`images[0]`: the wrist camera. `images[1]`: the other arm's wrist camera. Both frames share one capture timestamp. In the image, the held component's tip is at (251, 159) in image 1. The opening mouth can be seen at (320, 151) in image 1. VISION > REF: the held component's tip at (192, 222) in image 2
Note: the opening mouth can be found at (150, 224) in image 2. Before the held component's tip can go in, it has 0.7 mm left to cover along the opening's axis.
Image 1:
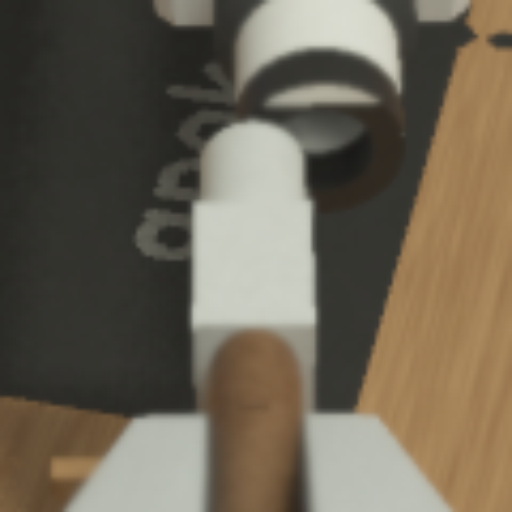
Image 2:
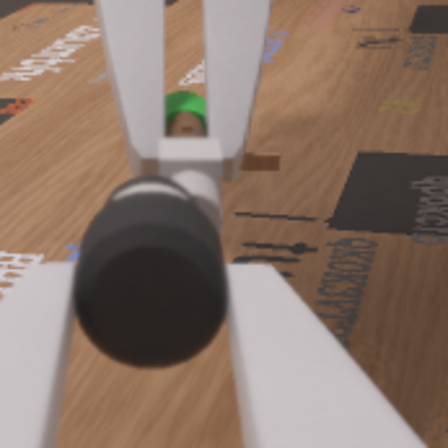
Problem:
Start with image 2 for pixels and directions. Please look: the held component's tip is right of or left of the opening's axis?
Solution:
Right
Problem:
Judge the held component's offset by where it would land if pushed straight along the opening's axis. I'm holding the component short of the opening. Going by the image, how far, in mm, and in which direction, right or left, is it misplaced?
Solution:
4 mm, right
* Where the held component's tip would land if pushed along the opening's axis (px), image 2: (192, 224)
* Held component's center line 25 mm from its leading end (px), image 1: (255, 460)
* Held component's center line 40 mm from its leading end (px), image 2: (183, 136)
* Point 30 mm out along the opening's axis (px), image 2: (150, 155)
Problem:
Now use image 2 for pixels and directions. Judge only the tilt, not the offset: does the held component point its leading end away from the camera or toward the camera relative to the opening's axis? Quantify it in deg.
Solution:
0°
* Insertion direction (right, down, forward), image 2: [-0.11, 0.30, -0.95]
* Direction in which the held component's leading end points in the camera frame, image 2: [-0.11, 0.30, -0.95]
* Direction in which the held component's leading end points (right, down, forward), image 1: [0.07, -0.71, 0.70]
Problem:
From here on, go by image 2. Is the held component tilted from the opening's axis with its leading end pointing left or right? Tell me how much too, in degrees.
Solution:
0°
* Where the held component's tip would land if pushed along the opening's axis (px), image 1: (251, 152)
